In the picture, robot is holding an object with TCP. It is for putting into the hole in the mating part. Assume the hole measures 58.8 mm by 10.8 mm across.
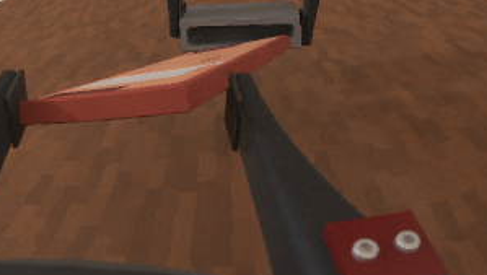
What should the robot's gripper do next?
Swing the object's rear end 15° right and 8° away from the camera, pivoting on its tip. Roll it 11° clockwise, as seen from its rear end. Shift the object 4 mm toward the camera. Then guide it straight in.
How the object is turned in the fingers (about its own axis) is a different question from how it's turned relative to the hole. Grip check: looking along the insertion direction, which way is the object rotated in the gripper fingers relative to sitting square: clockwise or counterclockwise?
Counterclockwise
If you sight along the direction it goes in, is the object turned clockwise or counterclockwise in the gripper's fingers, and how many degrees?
Counterclockwise, 12 degrees
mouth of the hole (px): [240, 34]
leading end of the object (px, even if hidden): [238, 50]
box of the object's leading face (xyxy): [189, 35, 290, 64]
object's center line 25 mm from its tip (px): [223, 56]
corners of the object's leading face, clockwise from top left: [189, 53], [288, 35], [290, 46], [192, 64]
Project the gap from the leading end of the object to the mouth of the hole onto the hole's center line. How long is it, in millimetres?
Can't tell exactly from this far: about 8 to 35 mm. A closer look would help.
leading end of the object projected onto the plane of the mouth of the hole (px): [239, 42]
